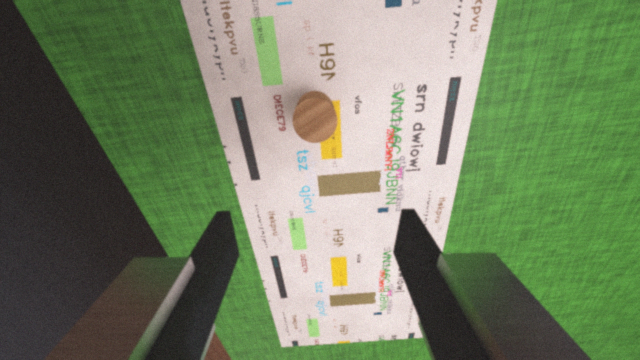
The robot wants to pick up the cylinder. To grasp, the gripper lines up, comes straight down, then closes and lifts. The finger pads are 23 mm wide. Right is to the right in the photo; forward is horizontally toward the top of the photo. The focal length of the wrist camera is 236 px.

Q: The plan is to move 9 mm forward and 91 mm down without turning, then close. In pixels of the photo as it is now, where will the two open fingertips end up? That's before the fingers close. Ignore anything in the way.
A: (270, 140) and (361, 139)

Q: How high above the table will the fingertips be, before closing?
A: 28 mm

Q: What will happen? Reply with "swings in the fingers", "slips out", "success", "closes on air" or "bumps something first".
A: success

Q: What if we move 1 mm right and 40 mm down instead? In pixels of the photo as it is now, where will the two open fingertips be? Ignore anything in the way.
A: (258, 185) and (377, 184)

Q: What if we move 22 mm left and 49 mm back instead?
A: (207, 310) and (339, 308)

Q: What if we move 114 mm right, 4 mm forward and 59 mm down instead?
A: (445, 162) and (548, 162)

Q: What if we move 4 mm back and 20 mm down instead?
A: (248, 211) and (383, 210)

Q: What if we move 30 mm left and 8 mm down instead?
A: (171, 221) and (322, 219)

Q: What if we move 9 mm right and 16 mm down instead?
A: (263, 210) and (404, 208)

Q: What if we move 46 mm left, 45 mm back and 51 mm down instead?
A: (200, 235) and (297, 234)

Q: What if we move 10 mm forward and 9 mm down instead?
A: (238, 201) and (393, 199)
